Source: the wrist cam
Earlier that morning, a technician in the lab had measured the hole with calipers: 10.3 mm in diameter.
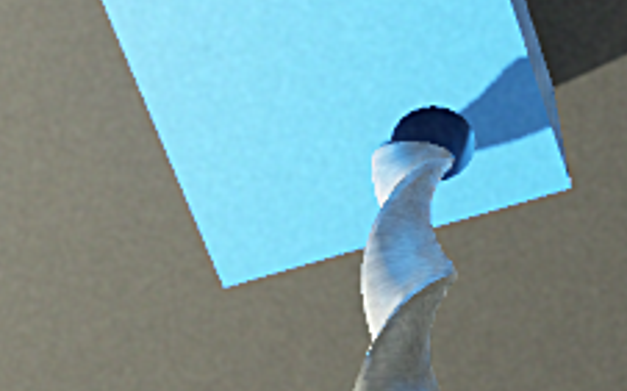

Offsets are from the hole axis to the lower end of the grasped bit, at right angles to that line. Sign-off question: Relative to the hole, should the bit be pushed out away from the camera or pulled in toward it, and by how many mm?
In toward the camera, 1.3 mm
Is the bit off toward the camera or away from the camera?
away from the camera
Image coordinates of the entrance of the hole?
(432, 144)
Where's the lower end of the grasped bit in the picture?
(413, 158)
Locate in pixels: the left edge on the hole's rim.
(390, 143)
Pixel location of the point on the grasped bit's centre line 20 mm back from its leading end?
(410, 247)
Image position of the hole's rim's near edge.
(433, 105)
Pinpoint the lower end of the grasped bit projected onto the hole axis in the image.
(432, 148)
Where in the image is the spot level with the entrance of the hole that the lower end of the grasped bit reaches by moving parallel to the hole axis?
(413, 153)
